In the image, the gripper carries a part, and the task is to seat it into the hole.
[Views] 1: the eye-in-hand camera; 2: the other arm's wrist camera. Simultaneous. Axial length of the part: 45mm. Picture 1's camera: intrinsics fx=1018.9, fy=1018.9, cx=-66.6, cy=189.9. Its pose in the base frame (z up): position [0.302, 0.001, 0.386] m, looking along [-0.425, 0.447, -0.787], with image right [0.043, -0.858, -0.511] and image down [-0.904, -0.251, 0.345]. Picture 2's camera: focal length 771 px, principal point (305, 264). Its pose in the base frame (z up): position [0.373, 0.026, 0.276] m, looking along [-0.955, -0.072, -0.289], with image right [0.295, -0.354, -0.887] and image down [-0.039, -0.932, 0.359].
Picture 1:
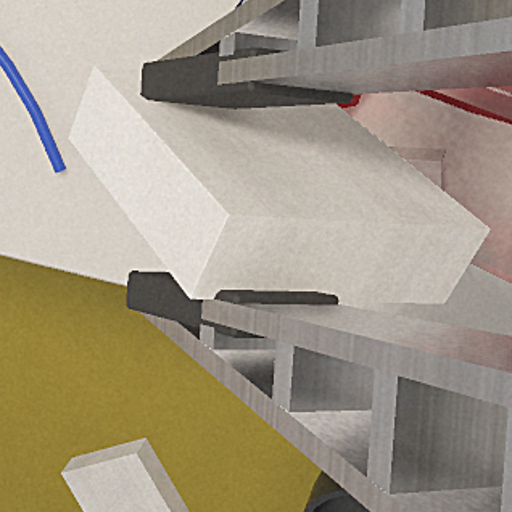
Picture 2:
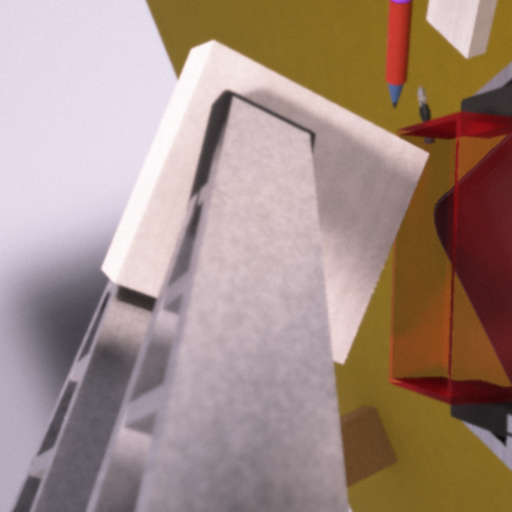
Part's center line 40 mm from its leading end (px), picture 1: (164, 173)
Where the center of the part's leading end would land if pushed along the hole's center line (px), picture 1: (407, 179)
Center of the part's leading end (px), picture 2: (370, 254)
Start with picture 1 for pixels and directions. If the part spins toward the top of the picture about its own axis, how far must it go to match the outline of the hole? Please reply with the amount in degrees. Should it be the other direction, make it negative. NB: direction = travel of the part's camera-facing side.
7
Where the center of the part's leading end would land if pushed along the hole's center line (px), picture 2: (413, 255)
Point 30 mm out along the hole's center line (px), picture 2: (273, 252)
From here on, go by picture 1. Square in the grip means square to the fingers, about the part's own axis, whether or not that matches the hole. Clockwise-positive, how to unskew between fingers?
-31°
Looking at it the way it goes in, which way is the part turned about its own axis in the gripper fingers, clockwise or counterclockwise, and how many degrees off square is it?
31° clockwise
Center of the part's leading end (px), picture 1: (377, 188)
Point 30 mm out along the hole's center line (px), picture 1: (311, 190)
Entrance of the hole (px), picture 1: (416, 161)
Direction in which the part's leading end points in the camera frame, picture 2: [0.84, 0.35, 0.42]
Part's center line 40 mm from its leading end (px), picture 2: (180, 170)
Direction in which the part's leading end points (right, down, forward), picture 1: [0.93, 0.05, 0.36]
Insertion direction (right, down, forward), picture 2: [0.93, 0.02, 0.37]
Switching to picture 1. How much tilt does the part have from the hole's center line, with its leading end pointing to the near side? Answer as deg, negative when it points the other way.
12
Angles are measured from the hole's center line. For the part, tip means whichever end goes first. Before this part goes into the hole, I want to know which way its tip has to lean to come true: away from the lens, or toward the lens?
Away from the lens
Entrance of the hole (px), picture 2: (422, 257)
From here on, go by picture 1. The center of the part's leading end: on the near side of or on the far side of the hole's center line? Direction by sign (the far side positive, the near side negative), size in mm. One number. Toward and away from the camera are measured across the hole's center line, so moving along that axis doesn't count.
2.5
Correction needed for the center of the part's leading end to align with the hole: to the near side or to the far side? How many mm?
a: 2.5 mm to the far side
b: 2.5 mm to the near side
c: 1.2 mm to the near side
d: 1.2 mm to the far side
b
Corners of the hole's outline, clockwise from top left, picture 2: (399, 134), (456, 119), (447, 397), (391, 377)
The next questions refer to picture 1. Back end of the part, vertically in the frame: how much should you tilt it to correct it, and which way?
15°, down
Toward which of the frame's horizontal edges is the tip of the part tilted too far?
Toward the bottom edge
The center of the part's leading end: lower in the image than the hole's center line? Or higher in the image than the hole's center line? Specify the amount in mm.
Lower, 2.4 mm
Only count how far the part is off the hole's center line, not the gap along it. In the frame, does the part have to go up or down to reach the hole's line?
It has to go up in the frame.
